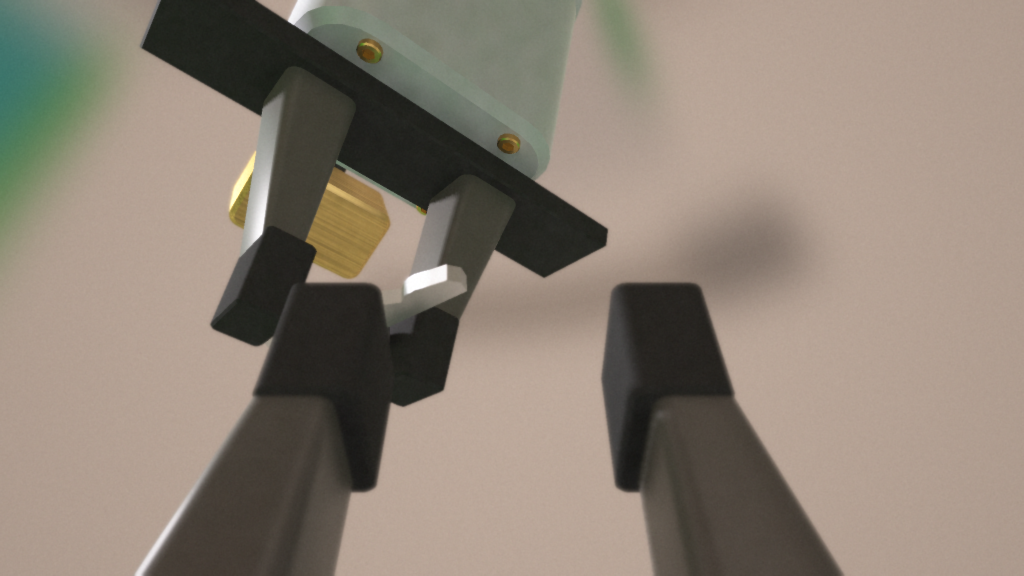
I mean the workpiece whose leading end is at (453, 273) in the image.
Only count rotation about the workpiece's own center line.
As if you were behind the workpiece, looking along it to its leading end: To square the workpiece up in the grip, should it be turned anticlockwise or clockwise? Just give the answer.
Anticlockwise

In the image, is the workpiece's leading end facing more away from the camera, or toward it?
Toward
